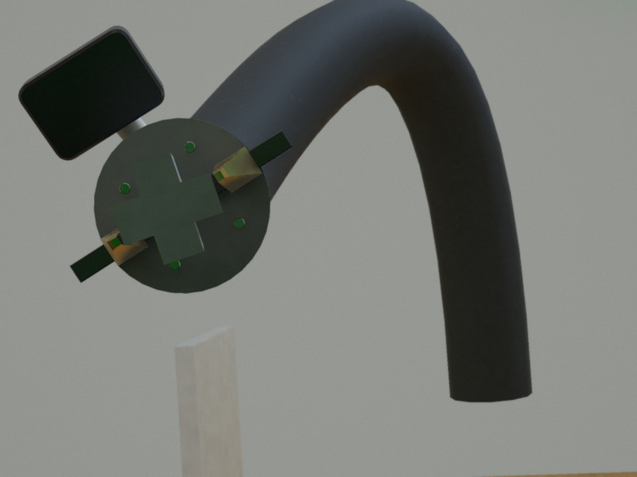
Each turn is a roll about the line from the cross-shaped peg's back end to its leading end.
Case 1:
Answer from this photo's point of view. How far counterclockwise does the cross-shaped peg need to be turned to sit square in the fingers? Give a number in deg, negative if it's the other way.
14
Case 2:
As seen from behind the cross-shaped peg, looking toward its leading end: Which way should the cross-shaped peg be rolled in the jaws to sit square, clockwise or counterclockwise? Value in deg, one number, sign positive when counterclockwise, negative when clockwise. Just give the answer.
-14
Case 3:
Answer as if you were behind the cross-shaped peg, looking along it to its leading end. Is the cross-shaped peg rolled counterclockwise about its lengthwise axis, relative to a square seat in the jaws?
yes
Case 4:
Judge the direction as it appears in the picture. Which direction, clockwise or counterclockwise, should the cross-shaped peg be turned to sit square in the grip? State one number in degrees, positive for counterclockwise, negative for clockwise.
14
